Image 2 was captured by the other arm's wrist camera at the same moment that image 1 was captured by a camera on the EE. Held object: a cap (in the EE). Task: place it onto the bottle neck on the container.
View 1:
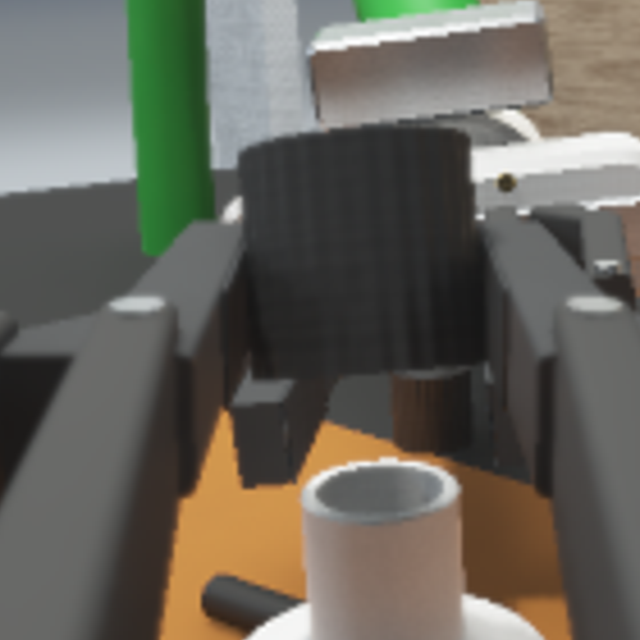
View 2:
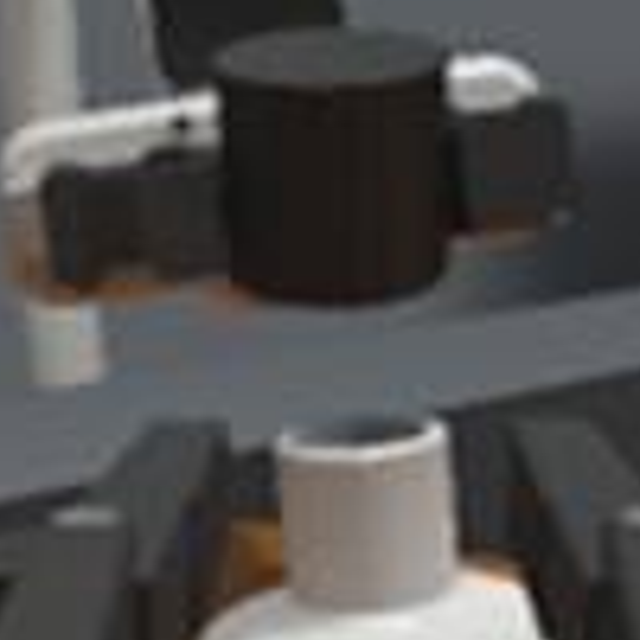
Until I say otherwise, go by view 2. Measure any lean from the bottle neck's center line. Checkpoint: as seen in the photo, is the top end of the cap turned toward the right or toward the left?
right

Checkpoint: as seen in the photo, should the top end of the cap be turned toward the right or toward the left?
left

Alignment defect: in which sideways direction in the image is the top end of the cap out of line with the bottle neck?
Right

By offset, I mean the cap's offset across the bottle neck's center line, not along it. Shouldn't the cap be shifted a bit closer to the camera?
Yes

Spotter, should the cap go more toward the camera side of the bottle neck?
Yes

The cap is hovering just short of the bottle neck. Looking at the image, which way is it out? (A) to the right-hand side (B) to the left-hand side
B

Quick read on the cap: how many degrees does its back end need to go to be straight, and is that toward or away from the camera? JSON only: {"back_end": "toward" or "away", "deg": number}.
{"back_end": "away", "deg": 15.7}

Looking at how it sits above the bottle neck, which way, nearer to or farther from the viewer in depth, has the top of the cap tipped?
Toward the viewer

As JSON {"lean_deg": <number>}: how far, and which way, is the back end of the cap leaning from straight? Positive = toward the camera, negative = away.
{"lean_deg": 15.7}
